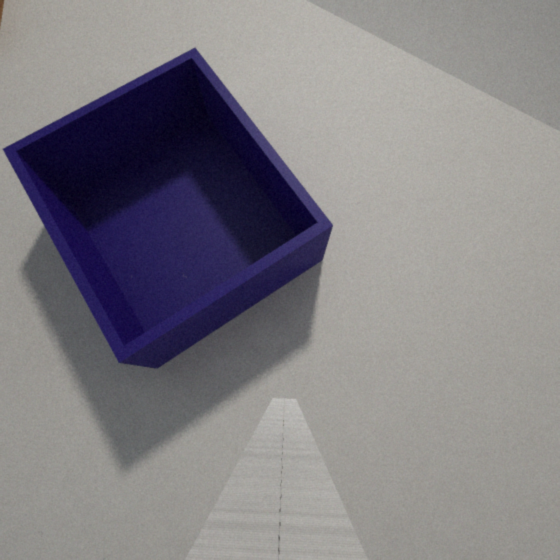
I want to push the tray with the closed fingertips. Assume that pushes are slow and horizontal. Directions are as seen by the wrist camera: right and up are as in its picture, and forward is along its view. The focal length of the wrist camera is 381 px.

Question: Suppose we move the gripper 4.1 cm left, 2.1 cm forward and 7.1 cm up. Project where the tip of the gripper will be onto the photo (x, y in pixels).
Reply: (177, 210)

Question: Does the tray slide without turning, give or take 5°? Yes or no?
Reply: Yes

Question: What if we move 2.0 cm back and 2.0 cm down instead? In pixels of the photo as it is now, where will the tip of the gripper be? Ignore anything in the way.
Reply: (284, 511)

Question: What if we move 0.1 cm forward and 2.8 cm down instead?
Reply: (283, 496)

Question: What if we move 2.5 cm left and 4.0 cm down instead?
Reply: (209, 532)
